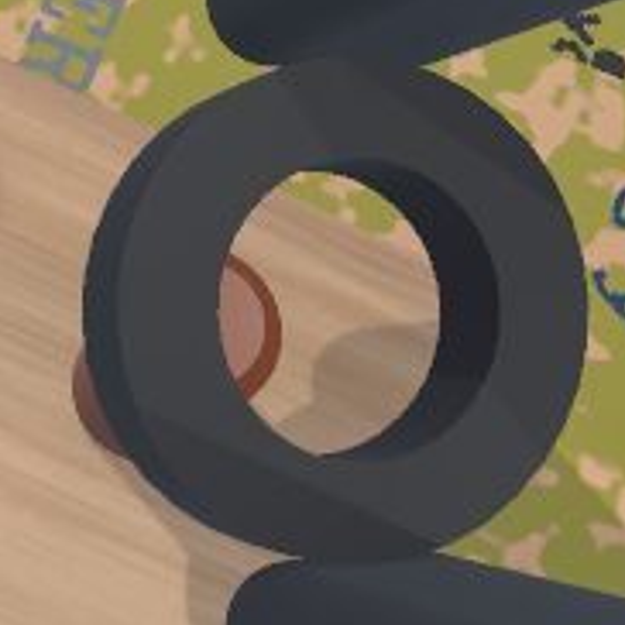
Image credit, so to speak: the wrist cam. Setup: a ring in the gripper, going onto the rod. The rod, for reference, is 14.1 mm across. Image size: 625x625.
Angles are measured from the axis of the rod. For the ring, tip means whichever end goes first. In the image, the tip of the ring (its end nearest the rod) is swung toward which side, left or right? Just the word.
left
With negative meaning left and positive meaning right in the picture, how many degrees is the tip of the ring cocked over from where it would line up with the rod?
-7°
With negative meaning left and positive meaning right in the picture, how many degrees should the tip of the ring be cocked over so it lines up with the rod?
7°
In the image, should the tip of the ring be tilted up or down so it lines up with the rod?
down
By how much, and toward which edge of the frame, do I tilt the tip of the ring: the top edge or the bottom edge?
13° toward the bottom edge
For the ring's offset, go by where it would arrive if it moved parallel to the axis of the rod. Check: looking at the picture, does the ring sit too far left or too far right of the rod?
Too far right
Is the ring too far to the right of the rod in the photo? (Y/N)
Y
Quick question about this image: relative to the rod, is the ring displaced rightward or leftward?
It's displaced rightward.
